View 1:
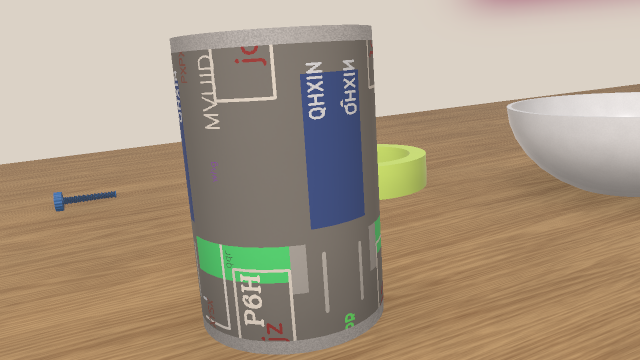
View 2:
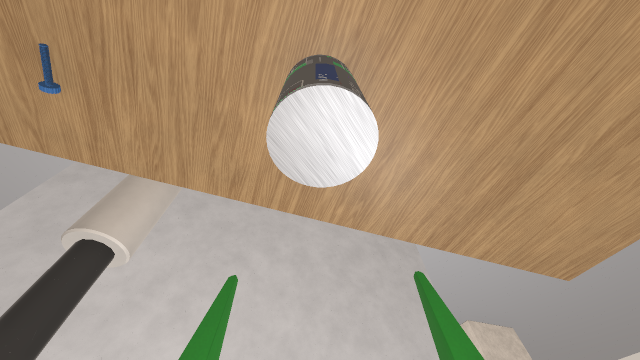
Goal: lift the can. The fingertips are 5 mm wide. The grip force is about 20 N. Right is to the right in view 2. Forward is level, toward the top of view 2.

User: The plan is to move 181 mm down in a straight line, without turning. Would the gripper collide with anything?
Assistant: Yes
